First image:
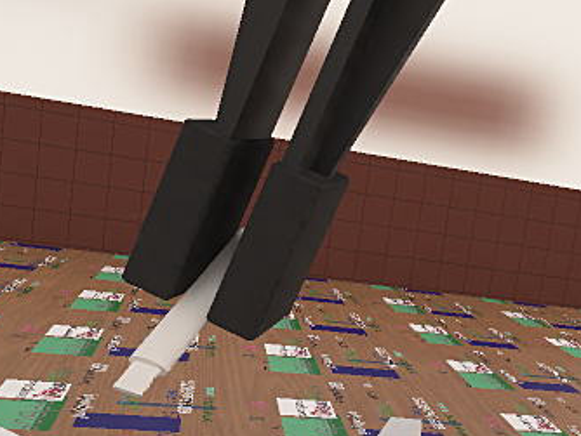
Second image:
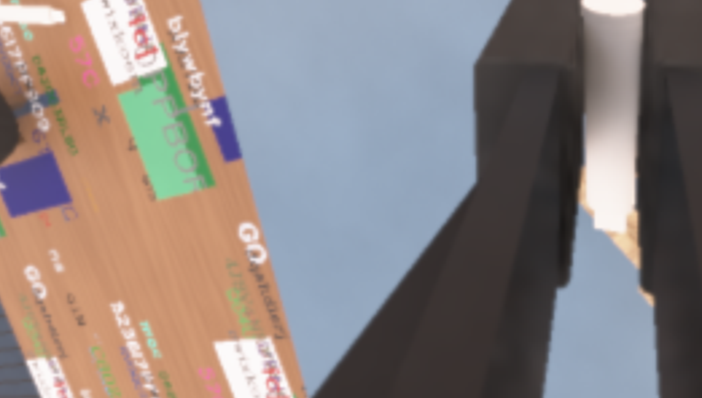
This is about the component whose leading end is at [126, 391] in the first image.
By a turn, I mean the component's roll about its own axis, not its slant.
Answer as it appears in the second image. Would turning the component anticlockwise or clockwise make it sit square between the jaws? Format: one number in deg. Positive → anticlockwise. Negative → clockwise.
9
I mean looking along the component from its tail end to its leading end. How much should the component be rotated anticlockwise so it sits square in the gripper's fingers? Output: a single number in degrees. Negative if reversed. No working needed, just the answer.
9
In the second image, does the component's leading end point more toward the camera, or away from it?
away
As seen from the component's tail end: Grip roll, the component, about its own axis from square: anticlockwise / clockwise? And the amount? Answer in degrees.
clockwise, 9°
